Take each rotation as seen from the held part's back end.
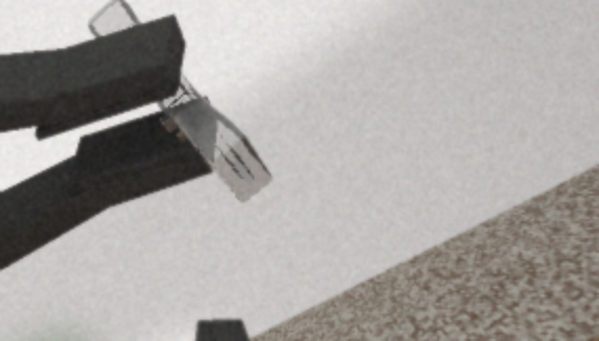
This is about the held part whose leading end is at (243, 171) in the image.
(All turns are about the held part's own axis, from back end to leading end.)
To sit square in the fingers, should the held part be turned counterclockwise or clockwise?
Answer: counterclockwise
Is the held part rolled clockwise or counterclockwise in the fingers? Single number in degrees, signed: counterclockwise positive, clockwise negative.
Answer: -9.9
